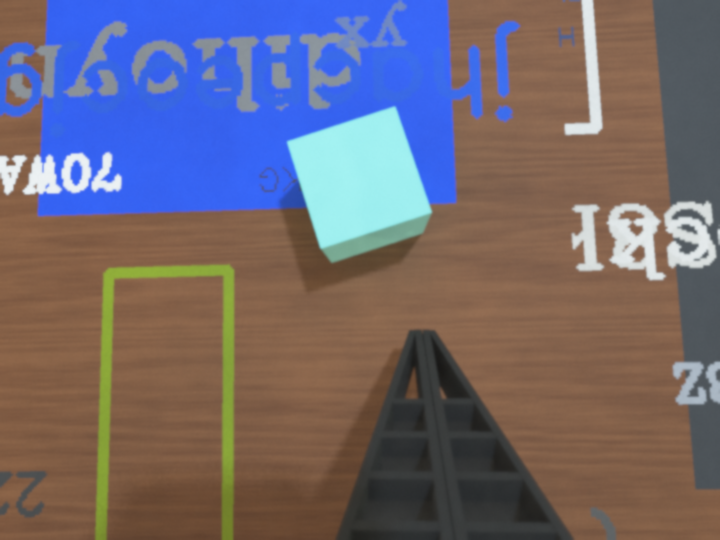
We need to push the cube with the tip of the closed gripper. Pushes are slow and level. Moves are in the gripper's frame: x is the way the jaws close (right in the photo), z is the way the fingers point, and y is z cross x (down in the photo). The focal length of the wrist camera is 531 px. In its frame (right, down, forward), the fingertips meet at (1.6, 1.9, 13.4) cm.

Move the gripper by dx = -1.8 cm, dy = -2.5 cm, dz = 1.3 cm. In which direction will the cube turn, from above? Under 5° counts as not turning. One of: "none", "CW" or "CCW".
CW
